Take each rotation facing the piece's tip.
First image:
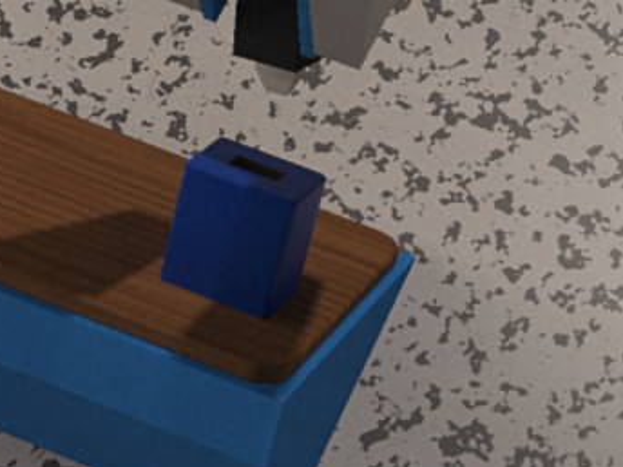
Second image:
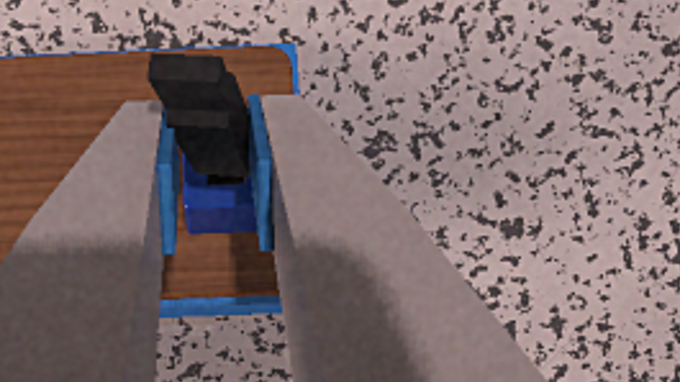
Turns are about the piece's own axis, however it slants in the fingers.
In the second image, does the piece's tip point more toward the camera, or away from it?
Away
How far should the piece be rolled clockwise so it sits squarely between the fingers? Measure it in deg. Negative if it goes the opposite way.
8.7
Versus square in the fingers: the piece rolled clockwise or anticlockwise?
Anticlockwise
